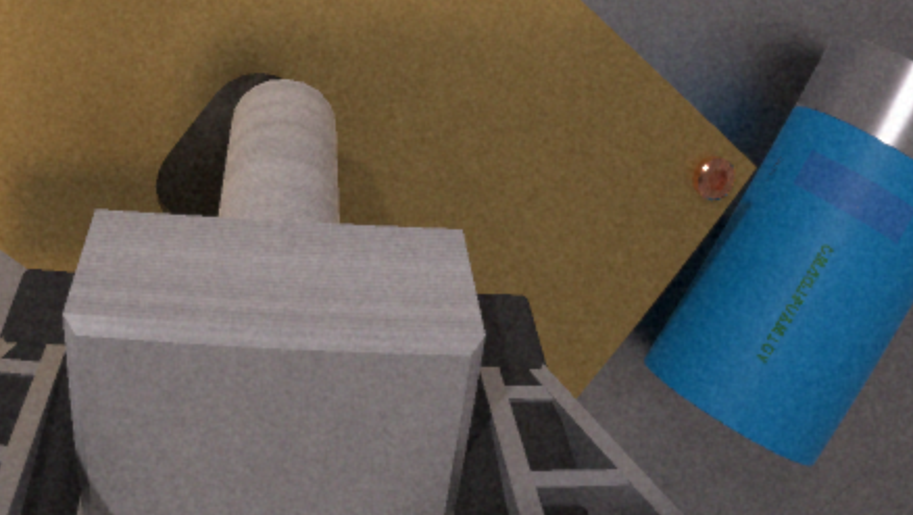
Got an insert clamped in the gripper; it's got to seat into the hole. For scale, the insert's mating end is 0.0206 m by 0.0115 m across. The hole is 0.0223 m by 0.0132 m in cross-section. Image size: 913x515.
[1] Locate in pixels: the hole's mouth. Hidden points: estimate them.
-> (233, 157)

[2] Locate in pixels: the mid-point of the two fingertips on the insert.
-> (274, 315)

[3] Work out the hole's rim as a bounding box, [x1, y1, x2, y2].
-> [155, 73, 311, 238]

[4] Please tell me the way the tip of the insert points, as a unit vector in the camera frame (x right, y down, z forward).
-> [-0.08, -0.39, 0.92]

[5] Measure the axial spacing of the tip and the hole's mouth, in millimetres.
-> 10.0

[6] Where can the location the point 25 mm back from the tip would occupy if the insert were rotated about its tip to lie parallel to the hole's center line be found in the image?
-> (332, 233)

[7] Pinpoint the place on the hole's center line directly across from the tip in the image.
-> (246, 179)

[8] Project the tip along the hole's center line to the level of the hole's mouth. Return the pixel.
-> (266, 141)

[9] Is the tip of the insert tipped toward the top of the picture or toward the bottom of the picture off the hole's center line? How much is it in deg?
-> 13° up

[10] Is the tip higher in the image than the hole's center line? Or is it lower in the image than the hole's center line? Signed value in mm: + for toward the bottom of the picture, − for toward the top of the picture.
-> -1.6

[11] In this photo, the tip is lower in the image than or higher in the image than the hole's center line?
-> Higher

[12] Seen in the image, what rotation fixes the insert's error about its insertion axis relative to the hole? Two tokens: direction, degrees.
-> clockwise 38

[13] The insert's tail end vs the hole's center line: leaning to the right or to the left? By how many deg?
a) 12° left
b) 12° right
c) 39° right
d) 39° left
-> a

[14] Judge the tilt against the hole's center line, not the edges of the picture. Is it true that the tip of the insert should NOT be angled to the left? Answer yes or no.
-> no
